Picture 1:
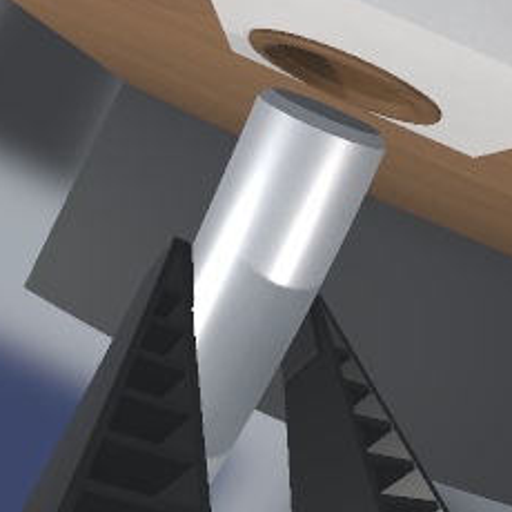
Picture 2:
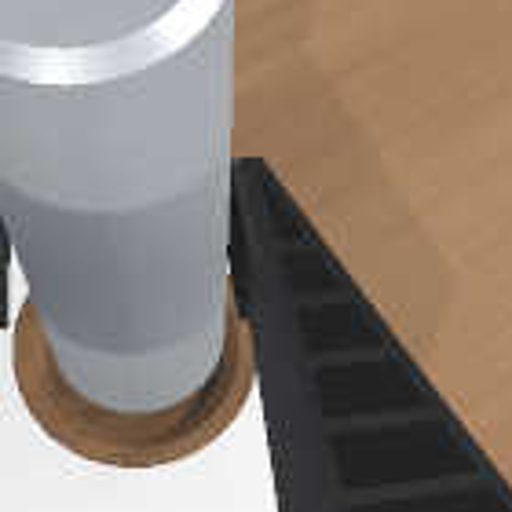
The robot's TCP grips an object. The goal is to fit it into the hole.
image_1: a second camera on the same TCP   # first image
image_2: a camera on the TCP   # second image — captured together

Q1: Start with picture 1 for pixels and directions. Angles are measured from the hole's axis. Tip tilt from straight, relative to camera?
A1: 13.9° toward the camera.
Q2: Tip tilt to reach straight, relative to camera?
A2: 13.9° away from the camera.
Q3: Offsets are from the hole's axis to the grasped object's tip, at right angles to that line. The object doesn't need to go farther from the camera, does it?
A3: No, it doesn't.
